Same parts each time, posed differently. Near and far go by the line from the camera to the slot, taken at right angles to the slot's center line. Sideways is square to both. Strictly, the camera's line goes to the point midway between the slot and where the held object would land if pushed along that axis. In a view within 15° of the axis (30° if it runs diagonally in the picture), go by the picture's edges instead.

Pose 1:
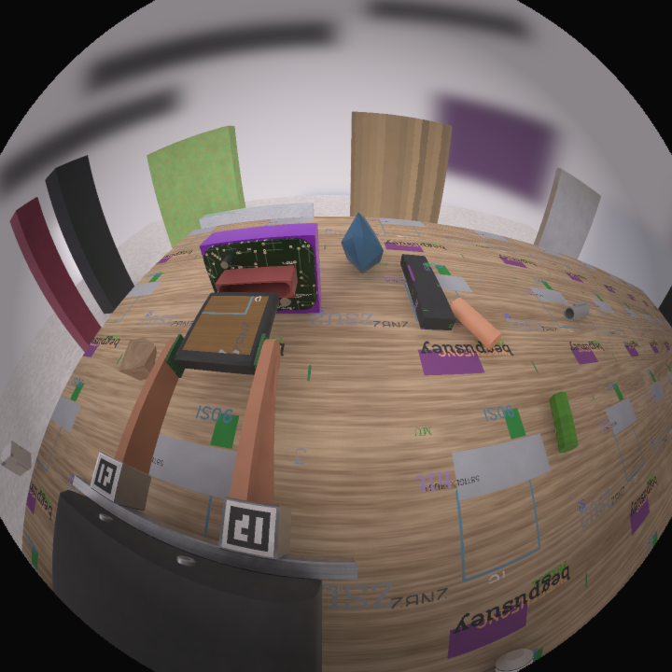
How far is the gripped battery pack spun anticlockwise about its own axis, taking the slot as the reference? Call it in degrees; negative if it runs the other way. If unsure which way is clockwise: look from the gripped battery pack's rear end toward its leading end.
-3
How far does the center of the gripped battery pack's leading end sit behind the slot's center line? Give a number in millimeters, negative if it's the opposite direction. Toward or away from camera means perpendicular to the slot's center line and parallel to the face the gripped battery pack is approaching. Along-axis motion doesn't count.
4.8
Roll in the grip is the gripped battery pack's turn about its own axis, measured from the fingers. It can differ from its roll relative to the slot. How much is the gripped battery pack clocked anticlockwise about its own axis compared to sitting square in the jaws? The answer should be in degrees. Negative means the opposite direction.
-3

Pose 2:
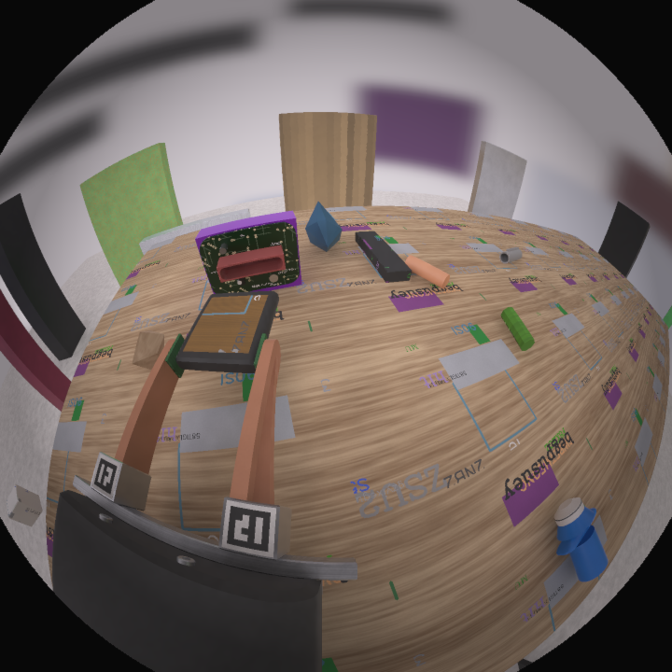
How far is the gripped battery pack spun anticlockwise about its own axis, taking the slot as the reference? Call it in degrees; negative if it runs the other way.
1
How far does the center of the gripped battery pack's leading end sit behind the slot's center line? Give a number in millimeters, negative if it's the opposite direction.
1.5
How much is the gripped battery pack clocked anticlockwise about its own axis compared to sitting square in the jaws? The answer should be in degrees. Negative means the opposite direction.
0

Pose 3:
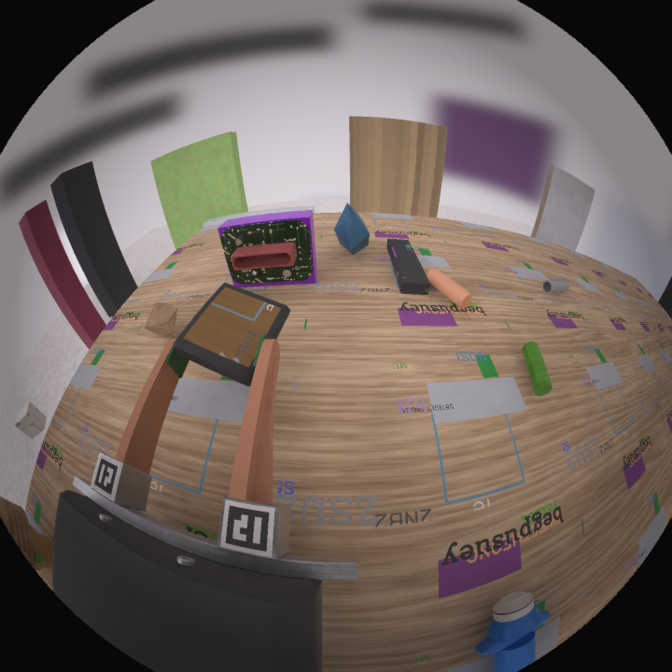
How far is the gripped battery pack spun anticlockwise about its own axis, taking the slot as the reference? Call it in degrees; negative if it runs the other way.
-20
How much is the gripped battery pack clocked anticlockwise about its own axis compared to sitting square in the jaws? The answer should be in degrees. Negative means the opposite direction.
-19

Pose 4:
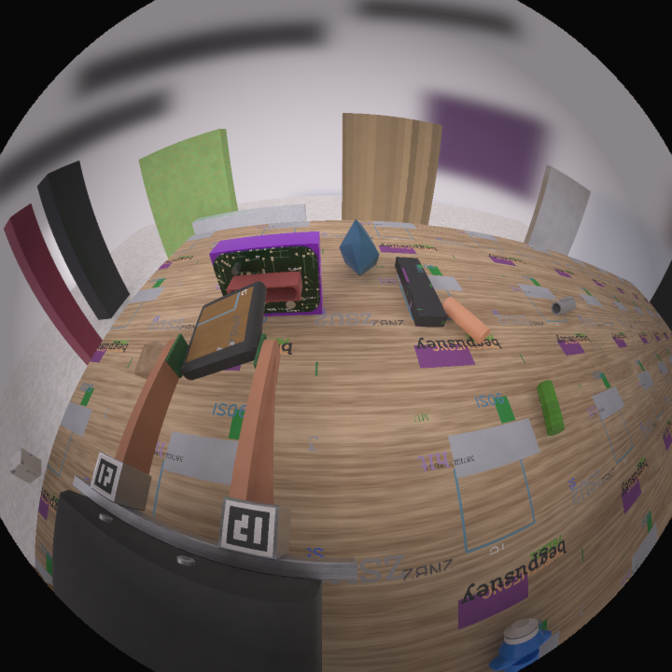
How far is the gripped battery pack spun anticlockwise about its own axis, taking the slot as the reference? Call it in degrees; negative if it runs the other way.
16
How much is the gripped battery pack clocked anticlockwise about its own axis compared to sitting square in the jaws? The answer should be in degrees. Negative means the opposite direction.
16

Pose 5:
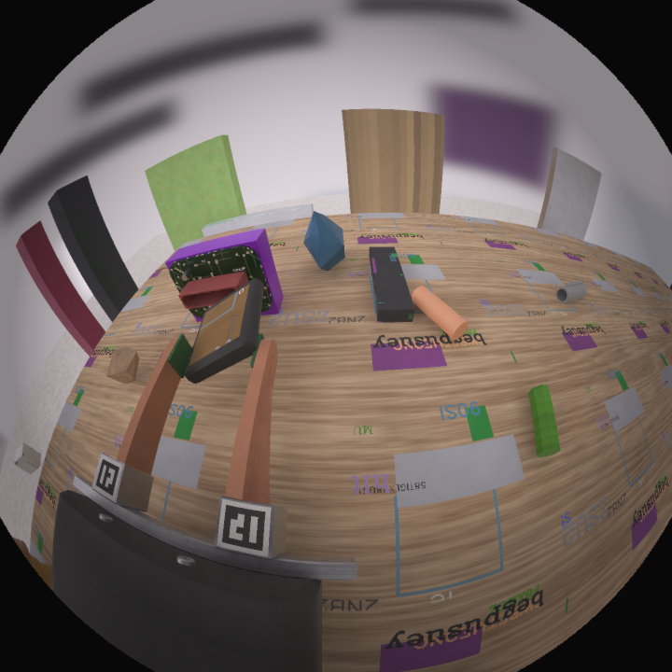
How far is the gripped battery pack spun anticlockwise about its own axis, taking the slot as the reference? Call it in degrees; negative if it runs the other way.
20
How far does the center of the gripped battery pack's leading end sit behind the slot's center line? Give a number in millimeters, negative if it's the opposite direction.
-15.7
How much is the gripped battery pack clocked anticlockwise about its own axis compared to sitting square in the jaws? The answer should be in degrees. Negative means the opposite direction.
25

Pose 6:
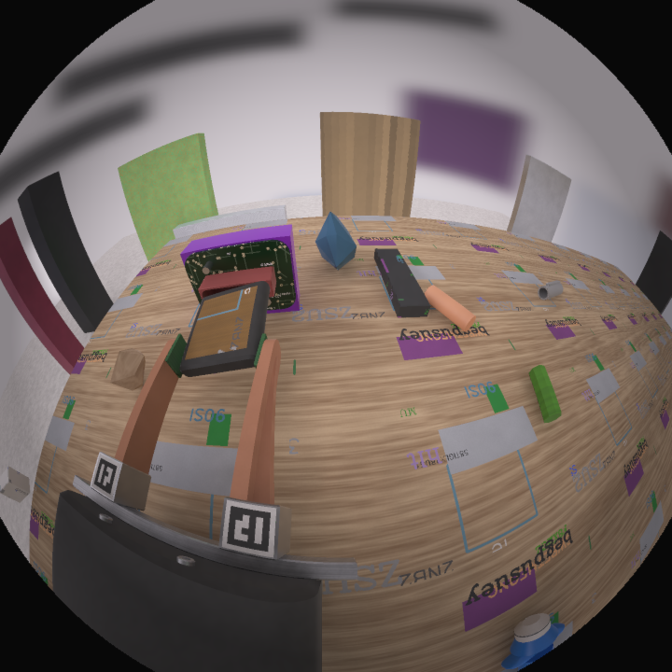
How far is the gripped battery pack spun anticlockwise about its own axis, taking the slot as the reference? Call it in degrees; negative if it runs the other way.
10
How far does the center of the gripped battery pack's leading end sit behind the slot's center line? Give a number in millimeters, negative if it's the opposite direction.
-4.1
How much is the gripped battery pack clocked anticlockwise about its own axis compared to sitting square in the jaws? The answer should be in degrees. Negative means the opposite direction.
9

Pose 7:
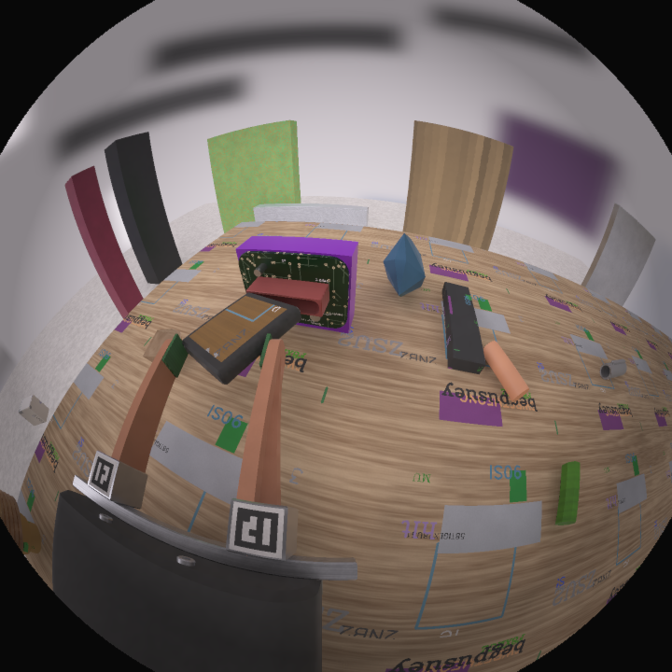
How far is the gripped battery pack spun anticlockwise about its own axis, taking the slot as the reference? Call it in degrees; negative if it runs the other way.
8
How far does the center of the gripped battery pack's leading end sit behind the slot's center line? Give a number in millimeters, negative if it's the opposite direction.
-3.0
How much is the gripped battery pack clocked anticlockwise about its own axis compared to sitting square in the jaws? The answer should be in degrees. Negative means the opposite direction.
8

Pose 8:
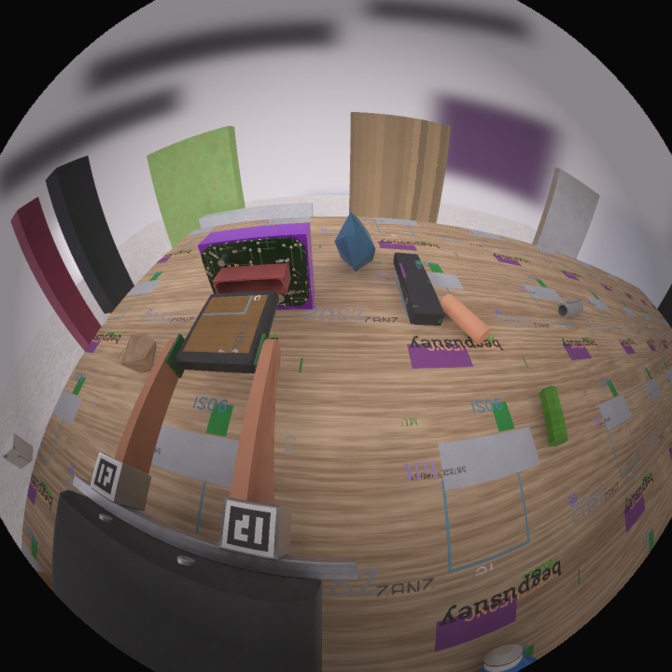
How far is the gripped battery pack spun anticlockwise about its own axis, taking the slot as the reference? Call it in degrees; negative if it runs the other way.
0
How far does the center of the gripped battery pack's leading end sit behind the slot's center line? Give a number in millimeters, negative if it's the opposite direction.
0.0
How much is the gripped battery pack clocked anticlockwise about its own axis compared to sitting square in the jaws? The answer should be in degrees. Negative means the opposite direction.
0
